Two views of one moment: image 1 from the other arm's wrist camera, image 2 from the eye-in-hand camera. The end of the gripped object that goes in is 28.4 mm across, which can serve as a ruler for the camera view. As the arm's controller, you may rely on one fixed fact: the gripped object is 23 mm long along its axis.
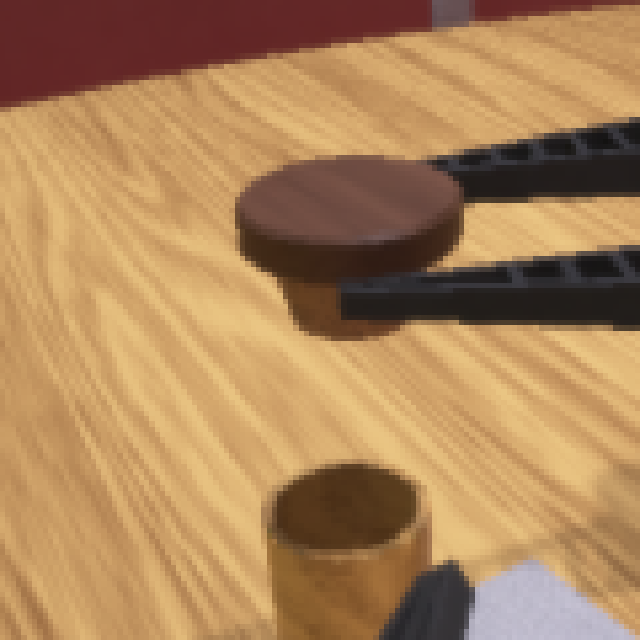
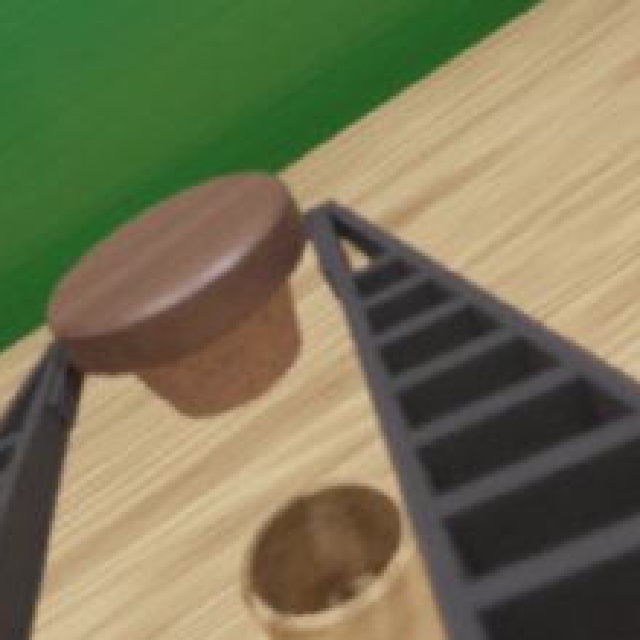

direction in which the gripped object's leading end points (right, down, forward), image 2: [0.49, 0.82, 0.31]
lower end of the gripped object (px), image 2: (236, 368)
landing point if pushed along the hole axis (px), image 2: (349, 553)
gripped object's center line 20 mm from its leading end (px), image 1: (348, 209)
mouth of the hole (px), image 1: (345, 506)
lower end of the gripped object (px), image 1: (353, 311)

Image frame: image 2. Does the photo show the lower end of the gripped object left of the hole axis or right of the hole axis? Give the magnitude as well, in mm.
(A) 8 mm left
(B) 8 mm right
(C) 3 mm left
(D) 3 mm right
D

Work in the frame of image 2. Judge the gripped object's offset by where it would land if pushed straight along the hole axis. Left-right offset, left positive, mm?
-3 mm
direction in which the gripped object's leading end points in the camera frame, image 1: [-0.04, 0.84, 0.54]

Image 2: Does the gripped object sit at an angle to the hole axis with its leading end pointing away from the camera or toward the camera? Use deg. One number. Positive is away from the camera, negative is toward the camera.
0

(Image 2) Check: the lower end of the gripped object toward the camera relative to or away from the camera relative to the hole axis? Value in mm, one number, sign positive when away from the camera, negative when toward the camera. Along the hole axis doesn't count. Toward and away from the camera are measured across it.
-5

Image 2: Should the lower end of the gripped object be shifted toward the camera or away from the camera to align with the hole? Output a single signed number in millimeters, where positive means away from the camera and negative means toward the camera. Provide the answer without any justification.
5
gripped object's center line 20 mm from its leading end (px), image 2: (171, 262)
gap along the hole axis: 40 mm
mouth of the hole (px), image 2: (323, 545)
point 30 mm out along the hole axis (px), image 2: (240, 413)
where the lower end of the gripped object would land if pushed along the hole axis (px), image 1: (363, 491)

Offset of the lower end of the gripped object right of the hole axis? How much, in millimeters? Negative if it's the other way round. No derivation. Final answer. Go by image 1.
4

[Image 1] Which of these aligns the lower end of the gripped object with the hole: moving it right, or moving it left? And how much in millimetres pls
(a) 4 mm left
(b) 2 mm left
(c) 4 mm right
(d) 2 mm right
a
